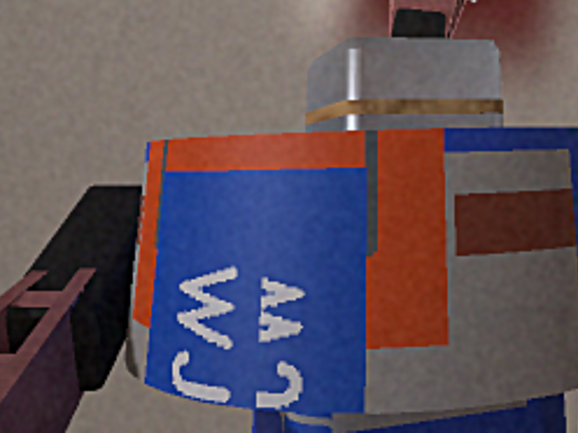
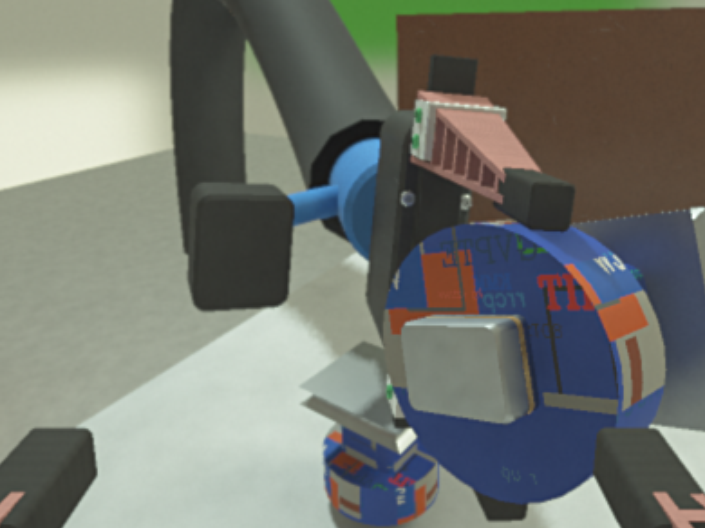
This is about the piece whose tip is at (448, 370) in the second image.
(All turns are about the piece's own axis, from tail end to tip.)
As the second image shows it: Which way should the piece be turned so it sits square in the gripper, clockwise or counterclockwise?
Clockwise
